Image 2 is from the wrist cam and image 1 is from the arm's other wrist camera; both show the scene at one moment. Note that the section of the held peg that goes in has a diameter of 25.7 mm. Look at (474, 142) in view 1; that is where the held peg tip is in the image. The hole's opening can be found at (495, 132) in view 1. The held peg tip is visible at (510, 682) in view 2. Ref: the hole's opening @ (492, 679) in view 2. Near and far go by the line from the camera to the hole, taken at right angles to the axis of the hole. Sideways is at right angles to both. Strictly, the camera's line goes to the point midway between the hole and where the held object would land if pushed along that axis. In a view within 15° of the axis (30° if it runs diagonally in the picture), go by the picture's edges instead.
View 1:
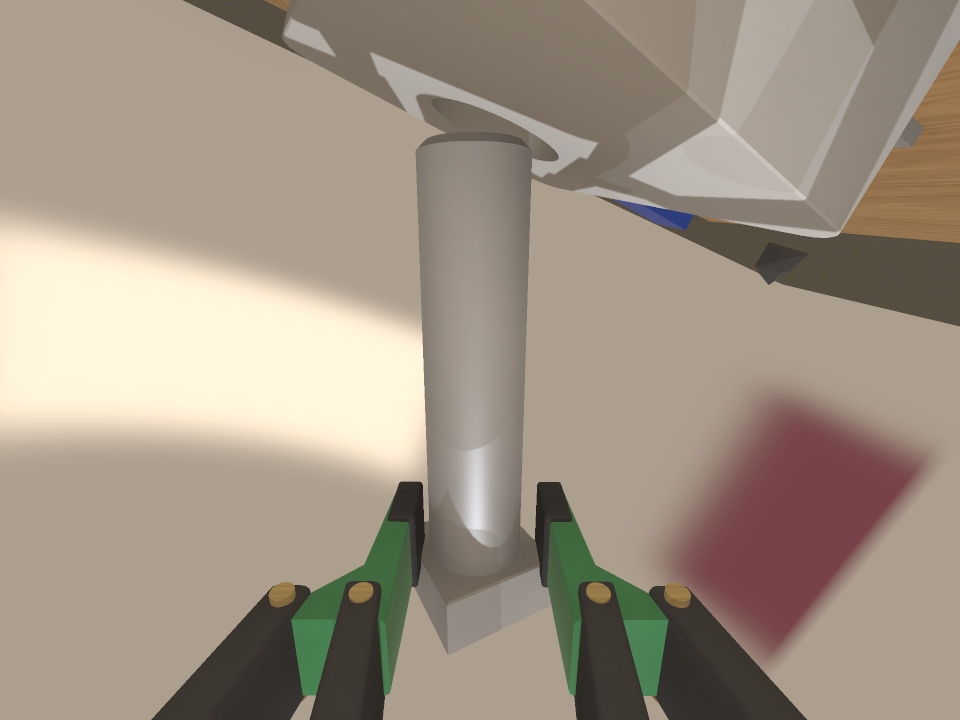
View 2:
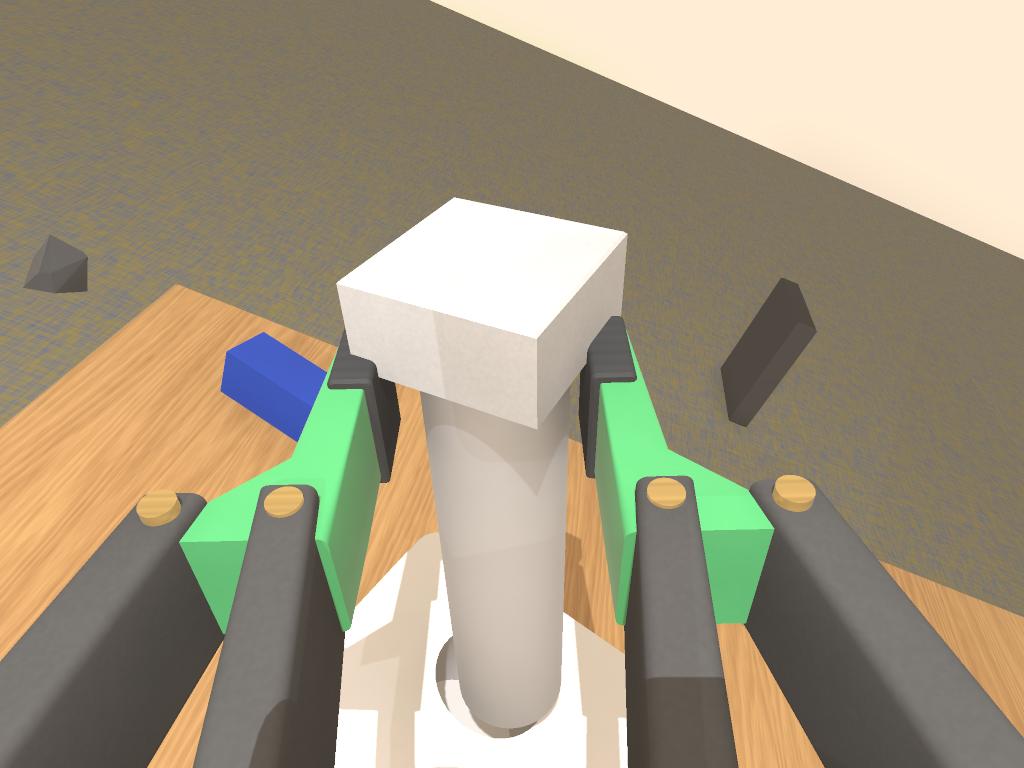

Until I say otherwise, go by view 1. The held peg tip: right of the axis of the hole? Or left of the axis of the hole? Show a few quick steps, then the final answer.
Tip at (474, 142), hole at (495, 132)
Gap along the axis ≈ 4.1 mm
Pushed straight in, it lands at (481, 123)
Its miss has a component of 17.0 px left
Scale that way ≈ 4.61 px/mm
Offset = 17.0 / 4.61 = 3.7 mm
So: Left

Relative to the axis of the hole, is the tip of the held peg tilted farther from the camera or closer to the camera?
Farther

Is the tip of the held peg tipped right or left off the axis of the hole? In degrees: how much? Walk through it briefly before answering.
Tip at (474, 142)
50 mm back along its center line: (474, 360)
If it were straight, that would be at (401, 346)
The difference has a component of 72.8 px right
At about 3.97 px/mm, that's 72.8 / 3.97 = 18.3 mm
Its tail end leans asin(18.3 / 50) = 21° that way, so its tip points left
So: Left, 21°

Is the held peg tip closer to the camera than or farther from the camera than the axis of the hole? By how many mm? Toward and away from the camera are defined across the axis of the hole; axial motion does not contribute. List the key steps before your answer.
View 1: tip at (474, 142), hole at (495, 132)
View 2: tip at (510, 682), hole at (492, 679)
Let g be the gap along the axis, d the offset away from view 1's camera, and s the offset to the right in view 1
s ≈ -3.7 mm
In view 1 it looks 3.7 mm out along the axis: 0.98 g + 0.18 d = 3.7
In view 2 it looks 2.1 mm out along the axis: 0.58 g + 0.74 d - 0.35 s = 2.1
Solving: g = 4.2 mm, d = -2.2 mm
So: Closer, 2.2 mm

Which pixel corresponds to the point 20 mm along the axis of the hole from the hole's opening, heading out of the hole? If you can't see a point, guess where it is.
(463, 219)

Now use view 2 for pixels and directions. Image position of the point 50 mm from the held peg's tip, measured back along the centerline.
(504, 556)

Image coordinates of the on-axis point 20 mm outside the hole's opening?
(519, 636)

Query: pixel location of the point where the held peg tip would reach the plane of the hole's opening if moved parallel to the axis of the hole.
(505, 690)
